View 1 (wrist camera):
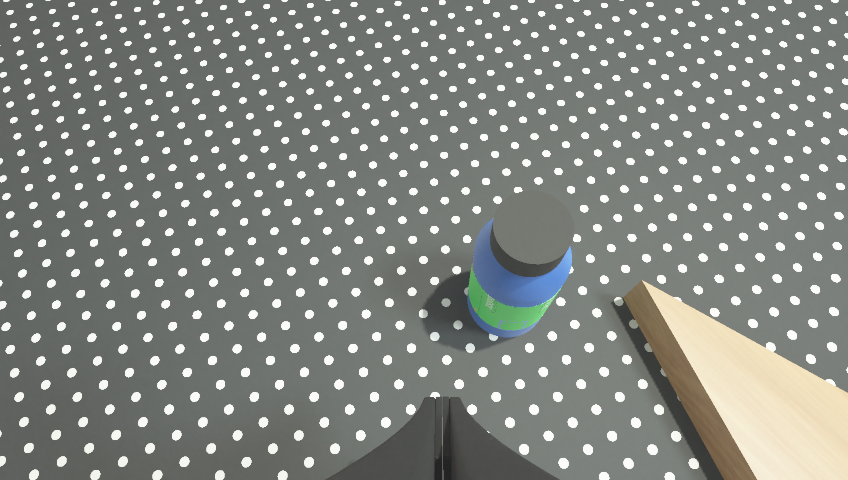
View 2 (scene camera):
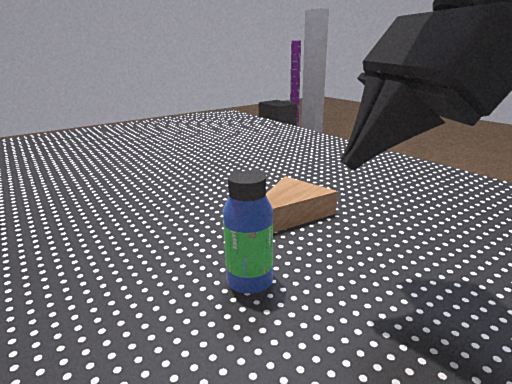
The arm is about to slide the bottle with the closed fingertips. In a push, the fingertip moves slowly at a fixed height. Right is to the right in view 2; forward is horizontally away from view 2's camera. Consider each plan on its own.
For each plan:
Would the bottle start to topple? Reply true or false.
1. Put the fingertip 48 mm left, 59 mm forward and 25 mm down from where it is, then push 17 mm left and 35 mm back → true
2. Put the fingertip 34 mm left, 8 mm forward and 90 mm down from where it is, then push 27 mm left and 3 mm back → false
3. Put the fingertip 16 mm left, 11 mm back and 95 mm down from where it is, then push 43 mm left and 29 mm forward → false
